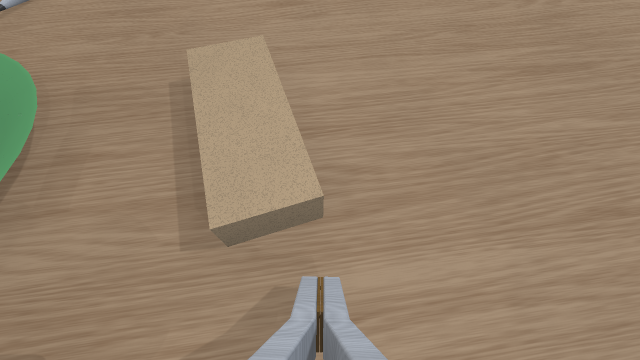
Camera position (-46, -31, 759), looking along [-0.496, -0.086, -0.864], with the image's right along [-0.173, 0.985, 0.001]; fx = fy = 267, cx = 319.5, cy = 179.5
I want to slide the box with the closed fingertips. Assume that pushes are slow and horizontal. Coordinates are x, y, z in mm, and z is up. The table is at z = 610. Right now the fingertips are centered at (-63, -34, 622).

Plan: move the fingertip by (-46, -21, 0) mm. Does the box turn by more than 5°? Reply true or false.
false

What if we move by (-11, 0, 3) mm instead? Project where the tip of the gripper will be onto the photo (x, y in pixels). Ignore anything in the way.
(324, 268)

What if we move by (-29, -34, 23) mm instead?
(258, 208)

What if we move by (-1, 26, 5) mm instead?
(376, 301)
